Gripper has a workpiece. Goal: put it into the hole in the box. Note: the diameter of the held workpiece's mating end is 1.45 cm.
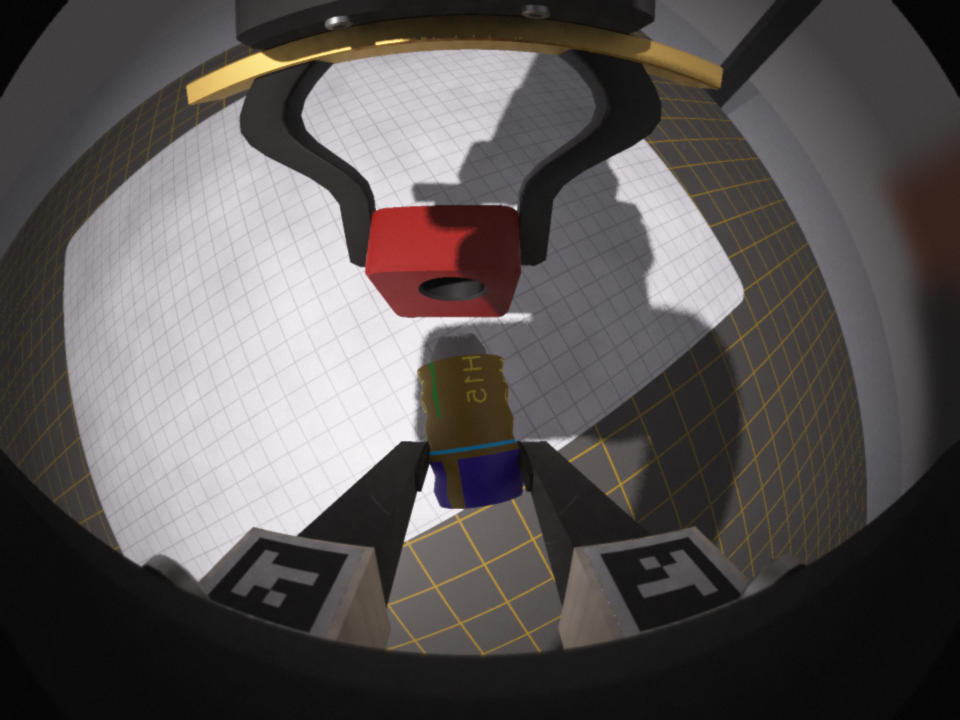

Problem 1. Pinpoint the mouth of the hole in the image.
x=452, y=290

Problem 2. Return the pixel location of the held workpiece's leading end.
x=456, y=339

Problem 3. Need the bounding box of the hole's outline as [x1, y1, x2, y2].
[421, 278, 483, 300]

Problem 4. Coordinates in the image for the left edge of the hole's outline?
x=421, y=289

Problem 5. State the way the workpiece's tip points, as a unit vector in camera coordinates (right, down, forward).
[-0.16, -0.96, 0.23]

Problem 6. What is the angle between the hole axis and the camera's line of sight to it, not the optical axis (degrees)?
69°

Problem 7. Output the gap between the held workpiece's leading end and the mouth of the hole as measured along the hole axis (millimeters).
10 mm

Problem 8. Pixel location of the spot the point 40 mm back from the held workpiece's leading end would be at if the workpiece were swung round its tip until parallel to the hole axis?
x=455, y=493

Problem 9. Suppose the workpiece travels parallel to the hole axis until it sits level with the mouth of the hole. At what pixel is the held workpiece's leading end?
x=456, y=302

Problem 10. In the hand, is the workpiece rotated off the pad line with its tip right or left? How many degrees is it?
Left, 9°

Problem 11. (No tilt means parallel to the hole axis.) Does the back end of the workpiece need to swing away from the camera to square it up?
Yes

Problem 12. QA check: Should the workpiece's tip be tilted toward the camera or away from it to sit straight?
The tip should be tilted 5° toward the camera.

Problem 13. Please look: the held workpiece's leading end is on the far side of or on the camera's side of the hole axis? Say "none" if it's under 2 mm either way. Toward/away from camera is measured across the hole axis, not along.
Far side

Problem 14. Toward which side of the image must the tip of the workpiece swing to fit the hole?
Right

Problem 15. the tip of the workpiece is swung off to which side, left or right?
left
